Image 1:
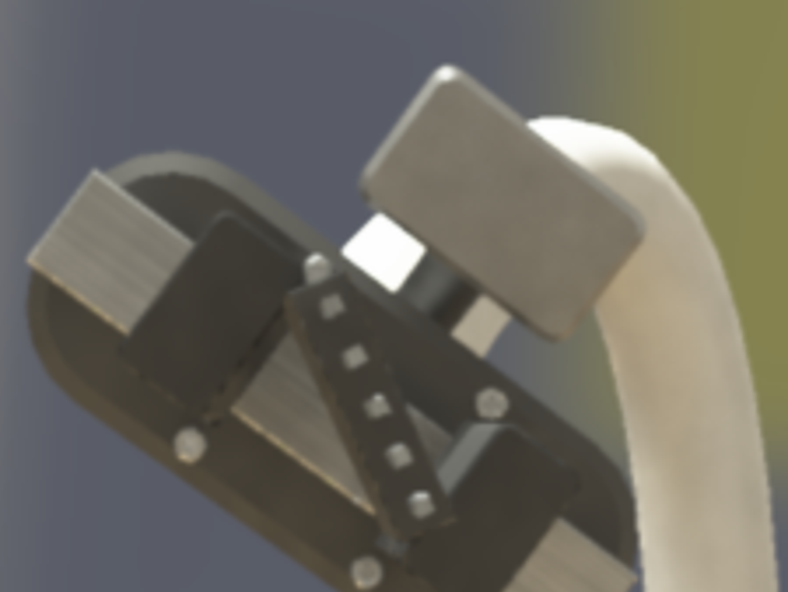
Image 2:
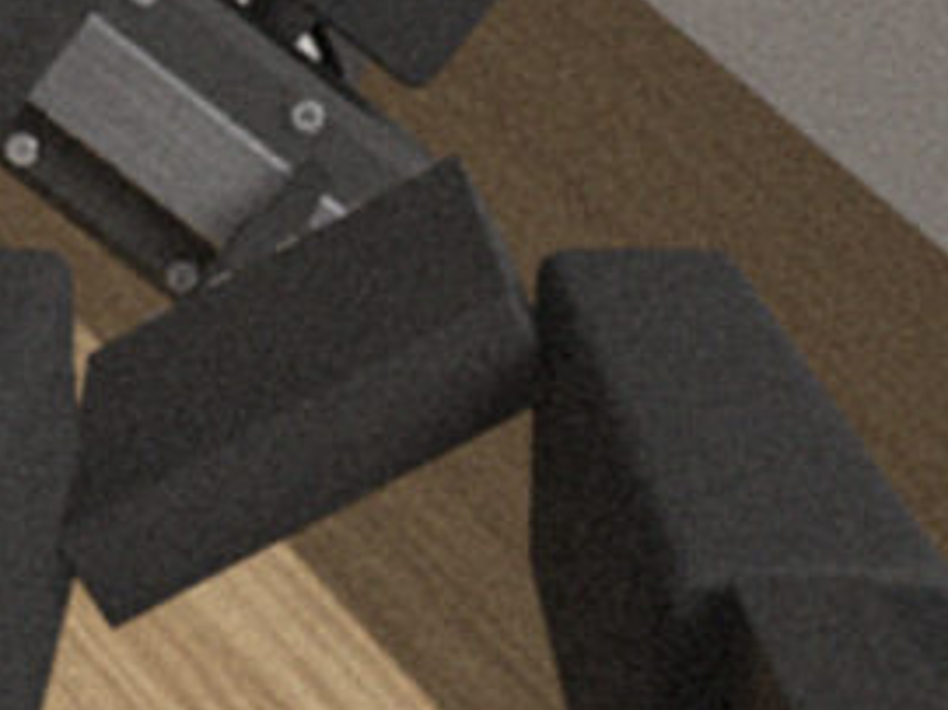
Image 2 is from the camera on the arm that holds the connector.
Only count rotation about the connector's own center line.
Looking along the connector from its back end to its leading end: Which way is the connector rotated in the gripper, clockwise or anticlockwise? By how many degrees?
anticlockwise, 29°

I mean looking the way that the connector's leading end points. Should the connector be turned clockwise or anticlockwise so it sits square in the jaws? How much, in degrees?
clockwise, 29°

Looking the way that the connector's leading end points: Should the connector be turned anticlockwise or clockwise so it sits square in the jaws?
clockwise

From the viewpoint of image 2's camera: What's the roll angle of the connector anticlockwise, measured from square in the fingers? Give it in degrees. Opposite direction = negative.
+29
